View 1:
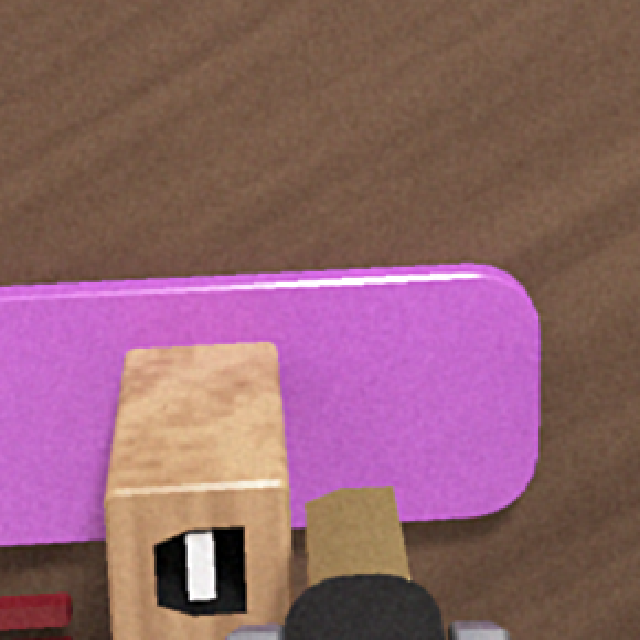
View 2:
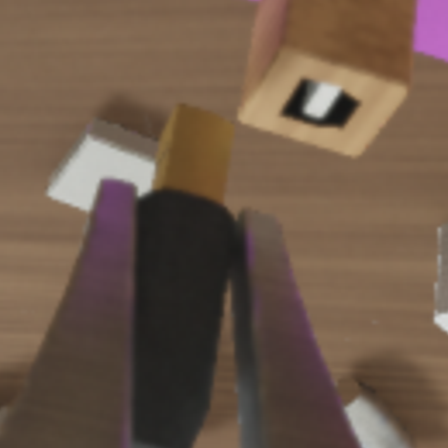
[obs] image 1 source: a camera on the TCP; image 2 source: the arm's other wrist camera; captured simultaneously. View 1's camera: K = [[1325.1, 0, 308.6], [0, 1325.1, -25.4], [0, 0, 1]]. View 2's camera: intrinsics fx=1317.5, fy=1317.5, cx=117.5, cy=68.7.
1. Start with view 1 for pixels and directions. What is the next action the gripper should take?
Shift the held connector 13 mm to the left and 6 mm away from the viewer. Then push it straight in.
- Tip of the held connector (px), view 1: (349, 528)
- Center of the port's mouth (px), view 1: (200, 572)
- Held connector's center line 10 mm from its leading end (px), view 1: (359, 612)
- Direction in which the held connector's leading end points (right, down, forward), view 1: [-0.05, -0.22, 0.97]
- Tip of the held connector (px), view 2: (199, 127)
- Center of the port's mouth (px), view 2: (321, 106)
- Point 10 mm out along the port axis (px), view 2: (311, 177)
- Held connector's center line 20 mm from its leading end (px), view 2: (172, 277)
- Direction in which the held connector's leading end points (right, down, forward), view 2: [0.18, -0.79, 0.59]
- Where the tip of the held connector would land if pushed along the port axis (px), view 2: (204, 101)
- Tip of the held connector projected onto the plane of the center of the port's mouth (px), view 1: (345, 501)

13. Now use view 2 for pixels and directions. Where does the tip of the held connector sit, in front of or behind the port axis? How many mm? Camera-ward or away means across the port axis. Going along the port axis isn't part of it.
Behind, 3 mm
